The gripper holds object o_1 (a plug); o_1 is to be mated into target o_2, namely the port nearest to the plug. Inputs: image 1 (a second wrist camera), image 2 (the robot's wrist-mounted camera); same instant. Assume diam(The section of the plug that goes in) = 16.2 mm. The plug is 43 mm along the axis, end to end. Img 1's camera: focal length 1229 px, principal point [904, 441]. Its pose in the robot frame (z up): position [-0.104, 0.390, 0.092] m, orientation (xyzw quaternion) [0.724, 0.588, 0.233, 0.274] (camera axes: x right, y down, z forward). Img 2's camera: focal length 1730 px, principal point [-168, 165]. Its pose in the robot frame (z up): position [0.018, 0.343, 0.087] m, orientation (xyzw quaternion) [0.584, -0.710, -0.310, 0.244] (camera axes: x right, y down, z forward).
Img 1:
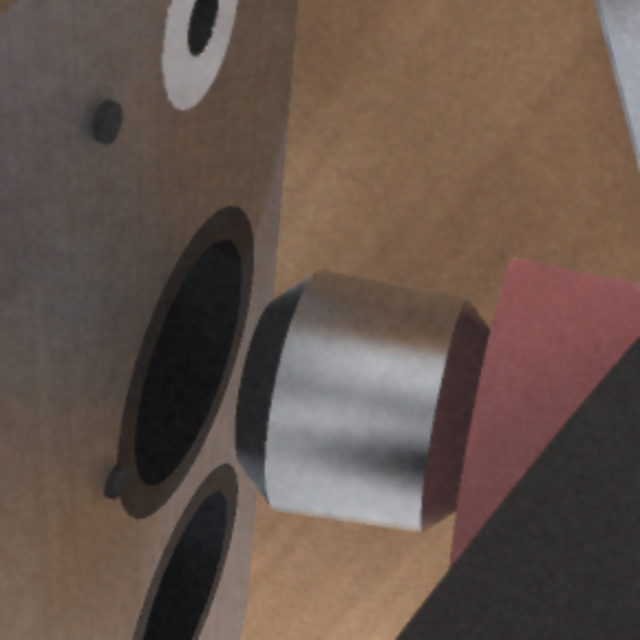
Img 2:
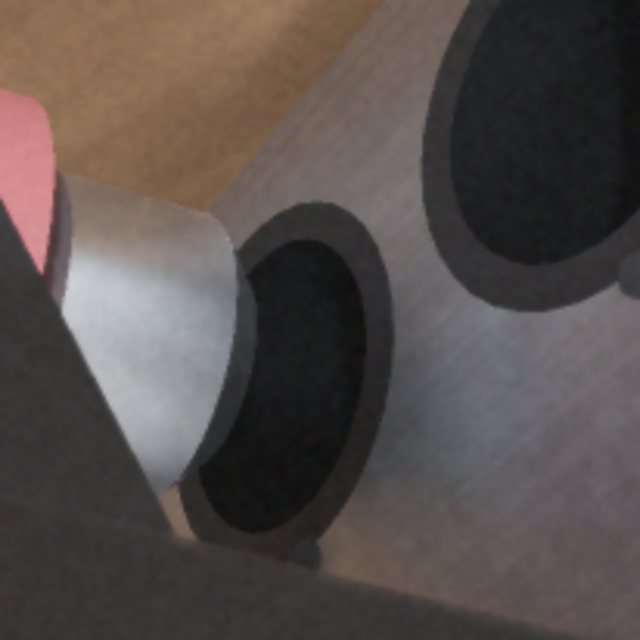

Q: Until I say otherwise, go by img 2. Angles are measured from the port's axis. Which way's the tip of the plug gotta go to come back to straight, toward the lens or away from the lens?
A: Away
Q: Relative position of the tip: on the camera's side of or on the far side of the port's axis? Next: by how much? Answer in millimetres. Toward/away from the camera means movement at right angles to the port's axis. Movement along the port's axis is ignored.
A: 0 mm
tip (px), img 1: [262, 383]
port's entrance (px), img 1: [191, 362]
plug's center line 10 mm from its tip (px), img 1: [422, 411]
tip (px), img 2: [206, 367]
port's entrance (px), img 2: [274, 384]
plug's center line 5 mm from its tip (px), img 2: [123, 345]
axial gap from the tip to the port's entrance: 4 mm
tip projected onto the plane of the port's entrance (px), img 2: [275, 387]
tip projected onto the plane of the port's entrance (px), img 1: [190, 363]
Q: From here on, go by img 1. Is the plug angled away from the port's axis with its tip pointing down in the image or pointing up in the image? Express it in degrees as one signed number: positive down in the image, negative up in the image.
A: 6
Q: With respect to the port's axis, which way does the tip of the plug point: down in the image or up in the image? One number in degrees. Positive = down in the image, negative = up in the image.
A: 6
